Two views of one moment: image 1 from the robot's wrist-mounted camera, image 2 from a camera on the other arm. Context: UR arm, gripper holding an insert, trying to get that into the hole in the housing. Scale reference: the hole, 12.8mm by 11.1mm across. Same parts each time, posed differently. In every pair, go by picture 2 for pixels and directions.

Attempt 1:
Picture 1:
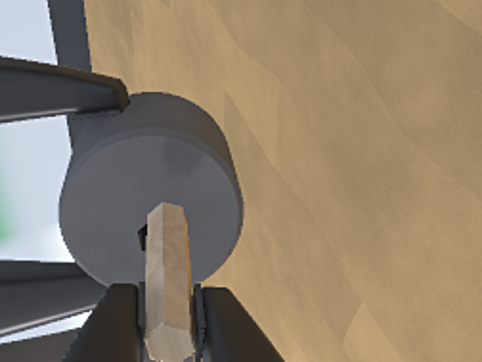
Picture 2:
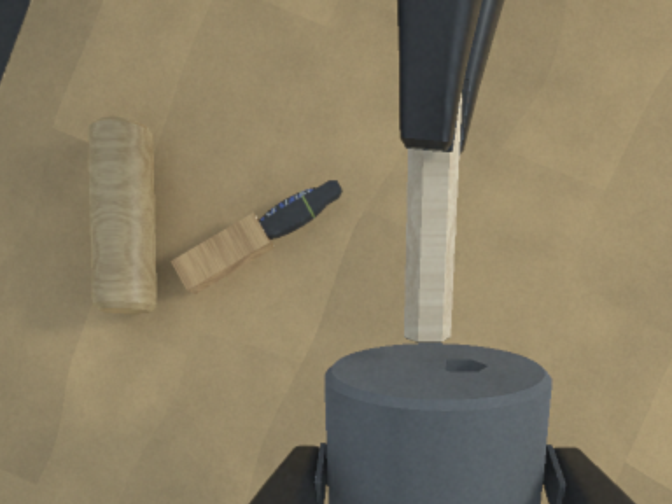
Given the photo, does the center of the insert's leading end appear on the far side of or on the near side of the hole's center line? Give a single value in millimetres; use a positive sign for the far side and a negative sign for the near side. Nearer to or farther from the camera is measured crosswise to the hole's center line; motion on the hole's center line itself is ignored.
3.0
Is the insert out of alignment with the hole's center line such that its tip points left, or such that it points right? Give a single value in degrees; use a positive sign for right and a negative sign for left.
-1
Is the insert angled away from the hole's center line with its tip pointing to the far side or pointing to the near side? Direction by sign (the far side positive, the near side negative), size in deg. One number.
1

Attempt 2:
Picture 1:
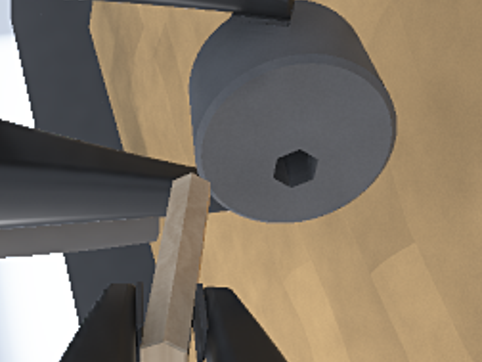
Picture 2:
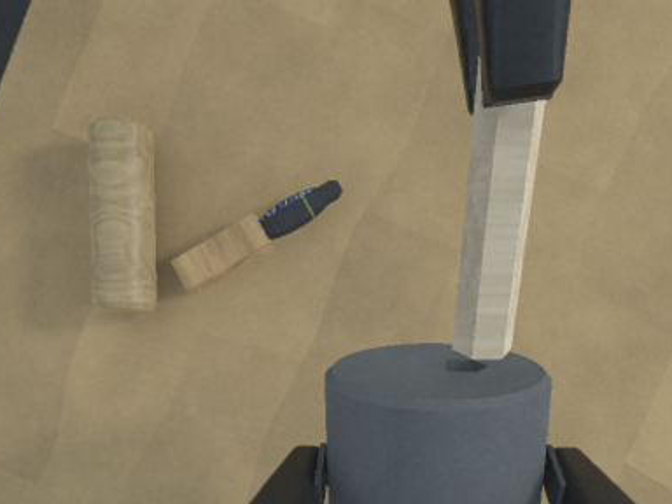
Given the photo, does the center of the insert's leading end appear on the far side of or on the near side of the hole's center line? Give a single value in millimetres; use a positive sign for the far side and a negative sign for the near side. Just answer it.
-28.4
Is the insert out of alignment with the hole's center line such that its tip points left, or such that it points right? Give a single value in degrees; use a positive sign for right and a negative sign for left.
-3
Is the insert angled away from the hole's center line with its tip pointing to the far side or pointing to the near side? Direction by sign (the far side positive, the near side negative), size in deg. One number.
8

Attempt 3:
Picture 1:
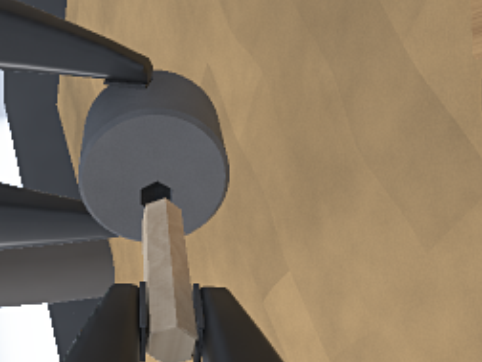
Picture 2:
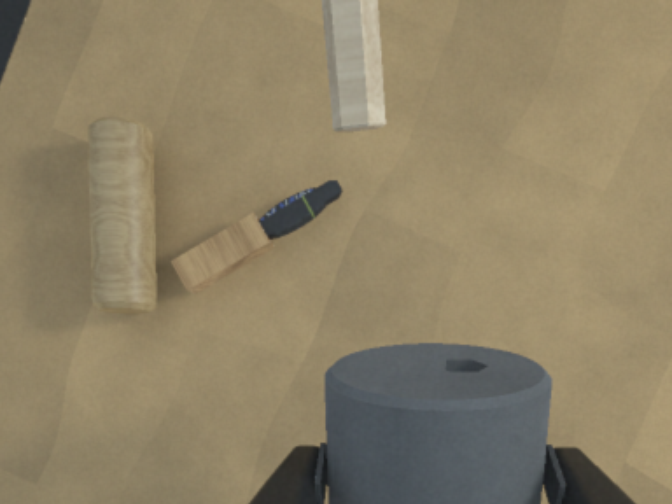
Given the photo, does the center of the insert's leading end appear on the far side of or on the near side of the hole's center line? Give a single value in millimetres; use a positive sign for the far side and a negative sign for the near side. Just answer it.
-2.2
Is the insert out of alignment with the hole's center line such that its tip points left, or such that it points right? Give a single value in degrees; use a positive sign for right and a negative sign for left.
4

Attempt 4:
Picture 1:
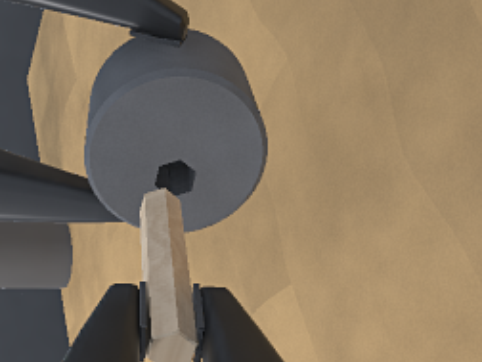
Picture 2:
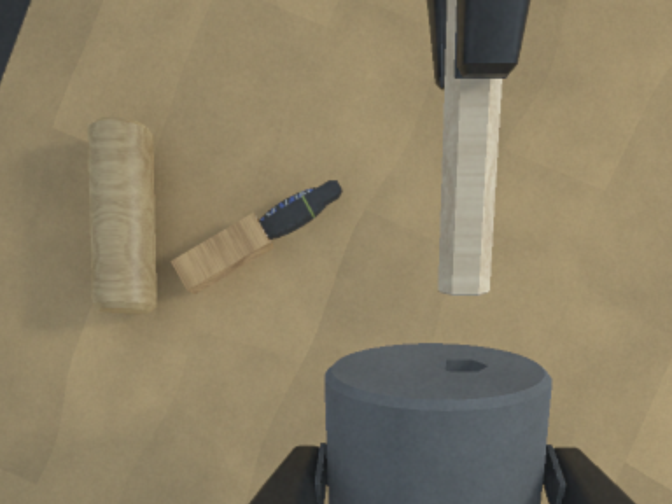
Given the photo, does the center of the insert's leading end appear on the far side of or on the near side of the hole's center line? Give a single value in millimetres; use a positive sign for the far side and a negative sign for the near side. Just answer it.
-5.6
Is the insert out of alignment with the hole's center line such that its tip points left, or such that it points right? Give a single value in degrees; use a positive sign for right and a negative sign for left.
0
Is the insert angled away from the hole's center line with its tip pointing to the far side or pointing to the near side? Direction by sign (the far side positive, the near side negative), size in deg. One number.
0

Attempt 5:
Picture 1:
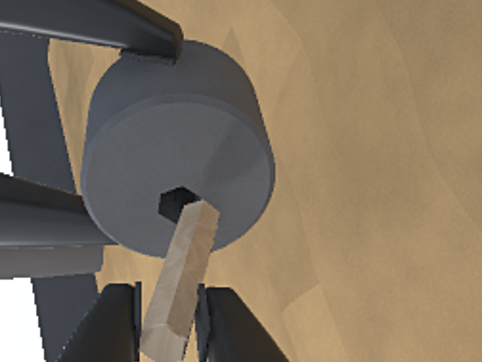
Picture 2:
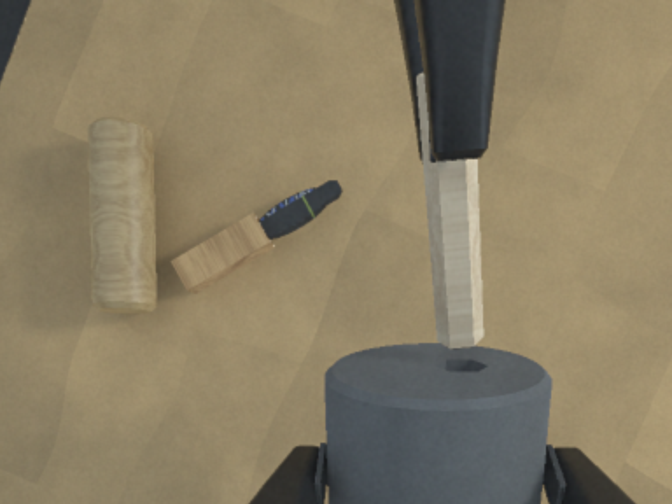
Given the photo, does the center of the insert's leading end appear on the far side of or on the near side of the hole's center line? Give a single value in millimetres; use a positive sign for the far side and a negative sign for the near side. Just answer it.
5.6
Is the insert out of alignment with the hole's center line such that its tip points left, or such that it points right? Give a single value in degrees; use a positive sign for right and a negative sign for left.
5
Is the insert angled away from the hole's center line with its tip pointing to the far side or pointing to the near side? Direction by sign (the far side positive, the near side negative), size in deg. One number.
13

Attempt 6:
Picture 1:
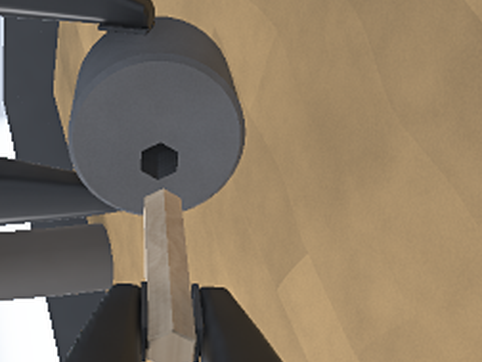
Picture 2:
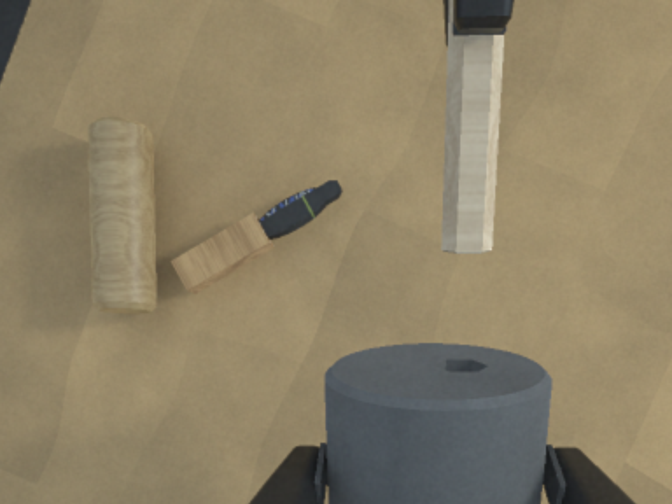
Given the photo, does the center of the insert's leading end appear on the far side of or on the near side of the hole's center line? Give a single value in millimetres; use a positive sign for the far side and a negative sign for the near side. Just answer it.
0.0
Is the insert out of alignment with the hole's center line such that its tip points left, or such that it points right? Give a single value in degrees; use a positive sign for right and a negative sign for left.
0
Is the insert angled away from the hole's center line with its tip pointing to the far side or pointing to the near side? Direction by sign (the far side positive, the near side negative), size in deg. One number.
0
